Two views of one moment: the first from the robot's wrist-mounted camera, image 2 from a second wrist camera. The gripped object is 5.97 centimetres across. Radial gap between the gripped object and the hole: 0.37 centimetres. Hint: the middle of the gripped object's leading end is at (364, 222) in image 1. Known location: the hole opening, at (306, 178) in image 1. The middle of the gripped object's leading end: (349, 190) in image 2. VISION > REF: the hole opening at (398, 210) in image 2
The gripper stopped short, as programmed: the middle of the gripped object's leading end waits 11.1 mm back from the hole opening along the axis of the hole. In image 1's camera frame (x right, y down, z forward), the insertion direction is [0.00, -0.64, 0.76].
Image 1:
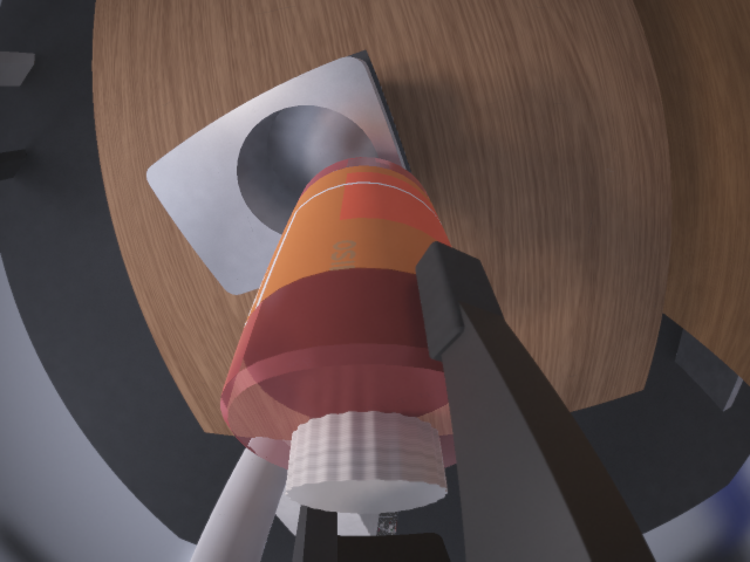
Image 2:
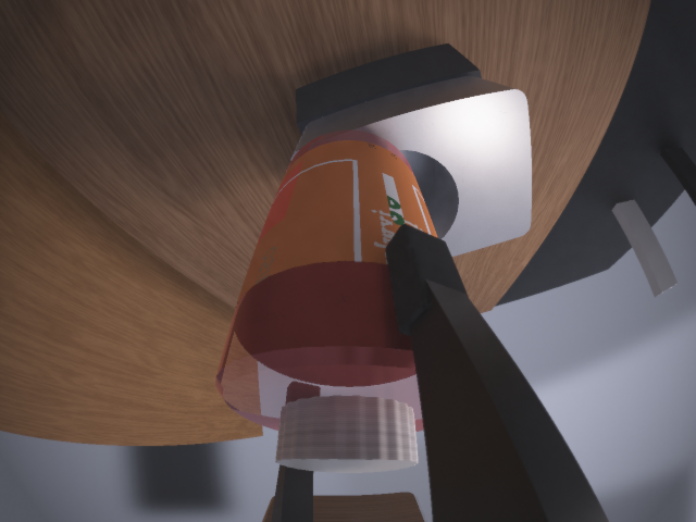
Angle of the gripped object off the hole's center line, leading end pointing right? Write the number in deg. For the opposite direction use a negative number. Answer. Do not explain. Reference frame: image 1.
-0.6

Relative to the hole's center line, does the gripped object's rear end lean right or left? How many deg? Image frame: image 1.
right, 0.6°

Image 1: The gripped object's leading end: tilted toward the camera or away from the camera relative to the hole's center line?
away

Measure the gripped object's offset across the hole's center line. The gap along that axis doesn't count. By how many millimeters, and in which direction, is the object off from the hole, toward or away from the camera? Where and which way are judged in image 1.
8.8 mm away from the camera

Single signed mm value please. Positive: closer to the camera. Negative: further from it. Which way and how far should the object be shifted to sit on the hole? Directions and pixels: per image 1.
8.8

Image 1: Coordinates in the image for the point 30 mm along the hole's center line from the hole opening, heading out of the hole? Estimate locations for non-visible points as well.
(291, 208)

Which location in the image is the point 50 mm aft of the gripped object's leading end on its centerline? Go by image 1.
(364, 295)

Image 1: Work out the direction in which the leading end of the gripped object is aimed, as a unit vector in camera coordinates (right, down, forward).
[-0.03, -0.60, 0.80]

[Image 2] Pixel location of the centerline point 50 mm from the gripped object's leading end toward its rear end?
(348, 268)

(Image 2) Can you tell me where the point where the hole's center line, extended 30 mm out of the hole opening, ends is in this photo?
(409, 244)

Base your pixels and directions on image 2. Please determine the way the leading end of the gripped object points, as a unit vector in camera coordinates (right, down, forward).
[0.01, -0.69, 0.73]

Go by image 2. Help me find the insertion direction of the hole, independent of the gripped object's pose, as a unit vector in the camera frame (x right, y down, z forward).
[-0.02, -0.65, 0.76]

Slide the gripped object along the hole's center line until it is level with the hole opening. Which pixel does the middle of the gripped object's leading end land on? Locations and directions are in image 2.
(348, 180)

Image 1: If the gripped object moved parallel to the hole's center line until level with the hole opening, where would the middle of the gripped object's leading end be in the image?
(364, 210)

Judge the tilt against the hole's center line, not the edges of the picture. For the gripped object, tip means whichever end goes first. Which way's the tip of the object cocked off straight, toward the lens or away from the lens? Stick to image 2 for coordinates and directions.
Toward
